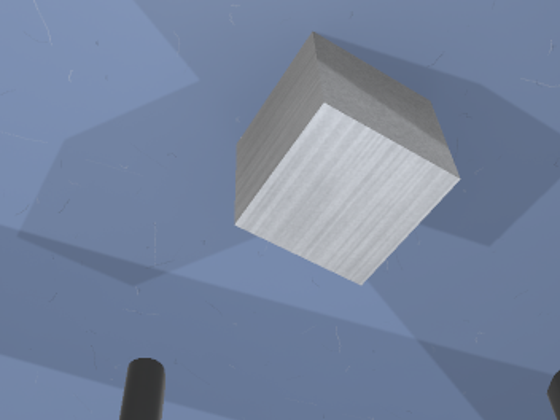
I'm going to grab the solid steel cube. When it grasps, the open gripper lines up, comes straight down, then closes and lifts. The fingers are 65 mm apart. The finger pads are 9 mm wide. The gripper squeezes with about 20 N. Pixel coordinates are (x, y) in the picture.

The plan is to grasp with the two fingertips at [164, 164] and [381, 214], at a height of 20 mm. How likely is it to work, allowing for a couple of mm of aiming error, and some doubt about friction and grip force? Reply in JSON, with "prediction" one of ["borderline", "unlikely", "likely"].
{"prediction": "borderline"}
